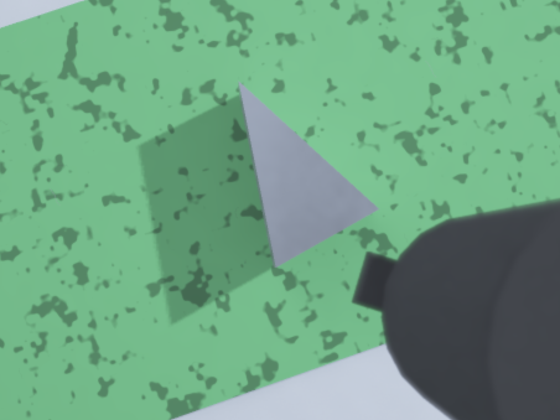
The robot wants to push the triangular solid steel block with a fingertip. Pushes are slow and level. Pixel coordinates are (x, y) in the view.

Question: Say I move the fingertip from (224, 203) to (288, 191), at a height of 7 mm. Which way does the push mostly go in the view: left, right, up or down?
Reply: right

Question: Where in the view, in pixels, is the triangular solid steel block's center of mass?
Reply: (295, 188)

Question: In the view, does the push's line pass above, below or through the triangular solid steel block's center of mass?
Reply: Through it

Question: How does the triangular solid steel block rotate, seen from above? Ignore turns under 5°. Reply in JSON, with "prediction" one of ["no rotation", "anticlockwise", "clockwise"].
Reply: {"prediction": "no rotation"}
